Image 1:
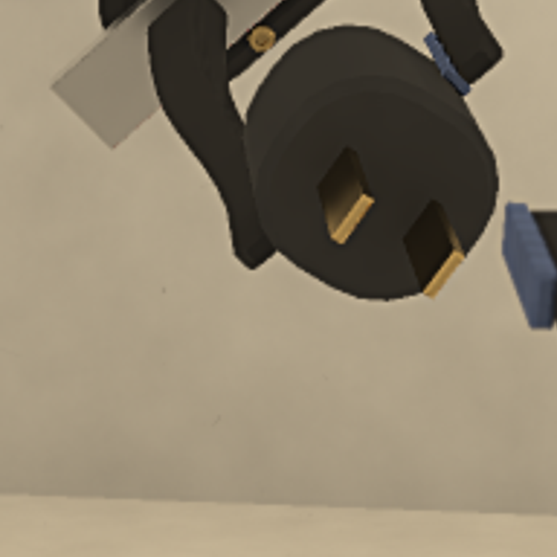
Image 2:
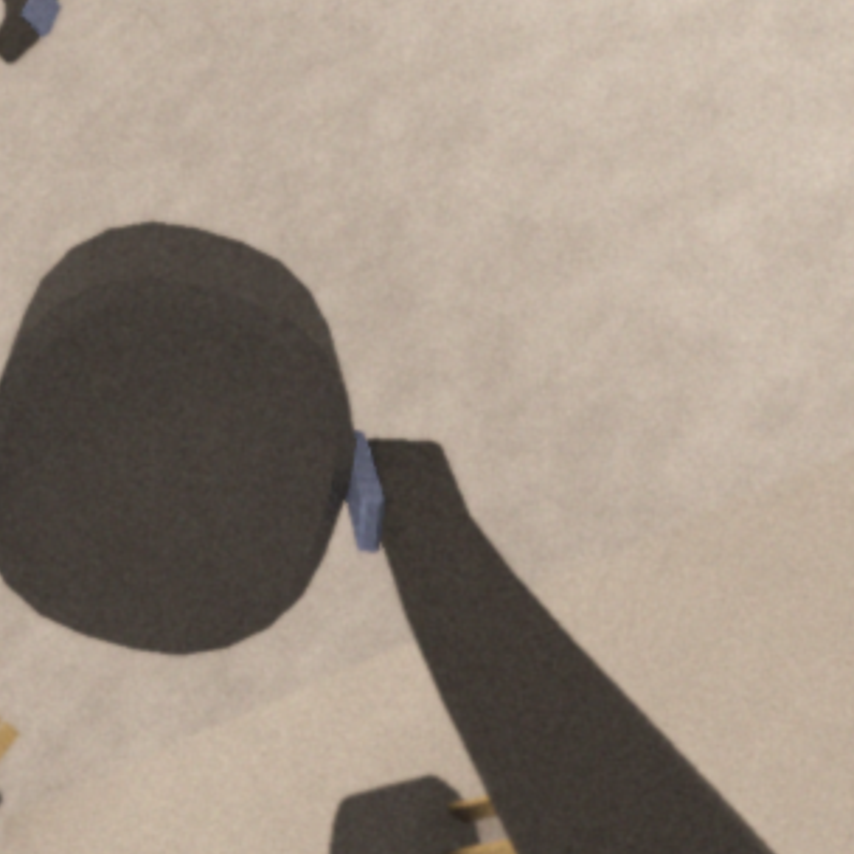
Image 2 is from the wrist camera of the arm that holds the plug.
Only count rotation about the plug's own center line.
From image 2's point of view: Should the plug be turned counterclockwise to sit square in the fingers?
yes
